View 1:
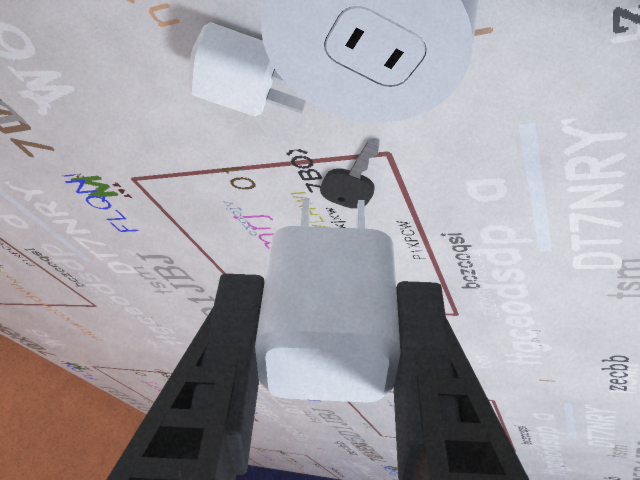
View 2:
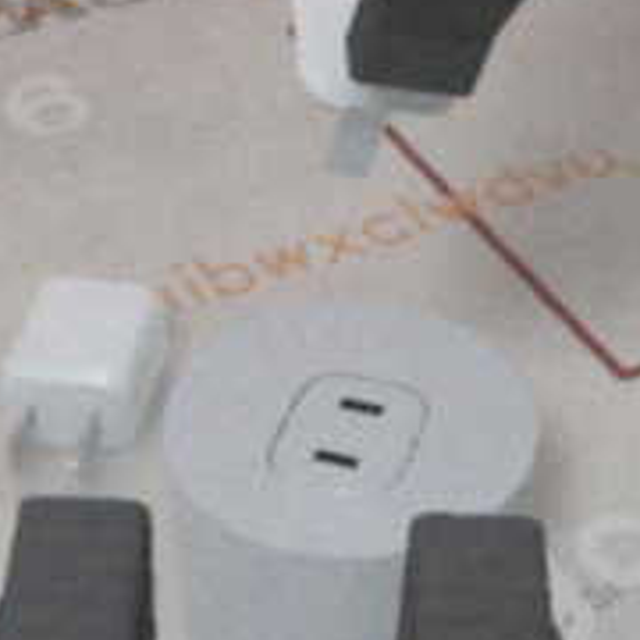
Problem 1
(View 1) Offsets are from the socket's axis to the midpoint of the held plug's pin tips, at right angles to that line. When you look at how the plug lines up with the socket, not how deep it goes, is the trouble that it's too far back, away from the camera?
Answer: Yes

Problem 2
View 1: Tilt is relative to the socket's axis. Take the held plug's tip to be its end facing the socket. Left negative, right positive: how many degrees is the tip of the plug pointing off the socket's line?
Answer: -7.7°

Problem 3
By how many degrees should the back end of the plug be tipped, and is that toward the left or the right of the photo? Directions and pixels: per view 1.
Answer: 7.7°, toward the left.

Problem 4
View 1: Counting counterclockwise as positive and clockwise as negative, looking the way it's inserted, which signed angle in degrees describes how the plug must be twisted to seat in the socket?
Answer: -24.4°

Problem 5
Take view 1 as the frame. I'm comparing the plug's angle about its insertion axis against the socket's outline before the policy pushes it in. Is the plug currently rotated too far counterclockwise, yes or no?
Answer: Yes.

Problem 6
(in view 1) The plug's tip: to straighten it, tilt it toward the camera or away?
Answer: Toward, by 15.1°.
